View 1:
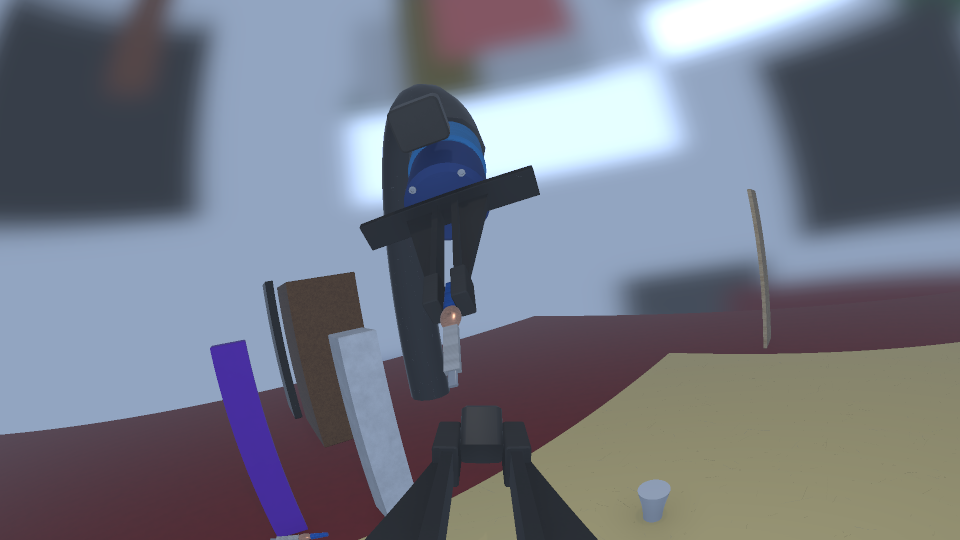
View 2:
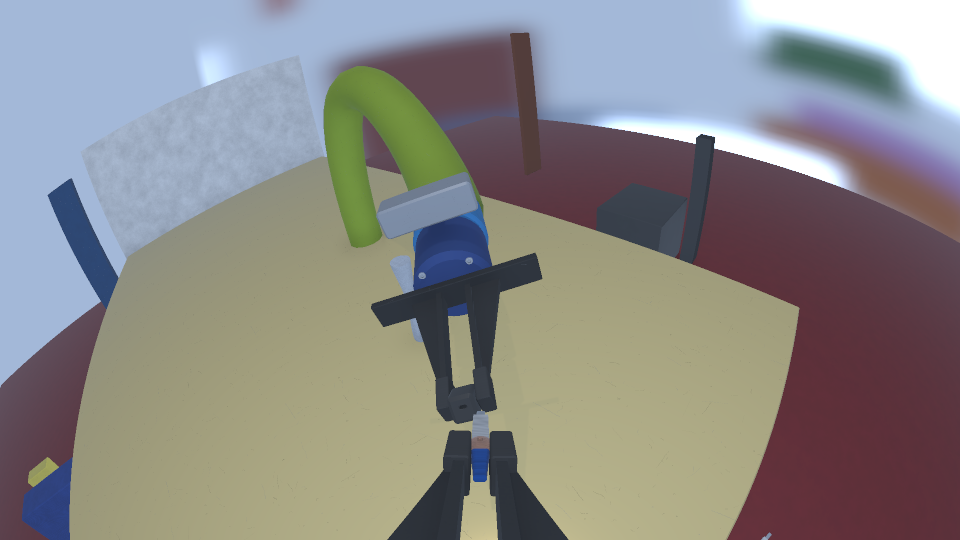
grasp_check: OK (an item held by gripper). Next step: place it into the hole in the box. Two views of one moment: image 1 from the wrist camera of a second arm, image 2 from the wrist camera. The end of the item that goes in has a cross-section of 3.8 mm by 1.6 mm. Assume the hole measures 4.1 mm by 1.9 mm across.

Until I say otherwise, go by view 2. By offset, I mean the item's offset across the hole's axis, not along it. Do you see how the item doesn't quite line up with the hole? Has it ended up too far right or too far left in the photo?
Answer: It's ended up too far right.
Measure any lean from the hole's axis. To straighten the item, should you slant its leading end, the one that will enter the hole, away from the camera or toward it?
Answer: toward
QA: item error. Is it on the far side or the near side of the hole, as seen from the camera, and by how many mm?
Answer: Near side, 4.7 mm
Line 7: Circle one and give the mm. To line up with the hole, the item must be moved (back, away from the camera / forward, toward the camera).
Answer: Back, away from the camera, 4.7 mm
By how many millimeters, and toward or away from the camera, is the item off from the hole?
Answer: 4.7 mm toward the camera.
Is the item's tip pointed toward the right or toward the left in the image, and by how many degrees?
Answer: Toward the left, 3.4°
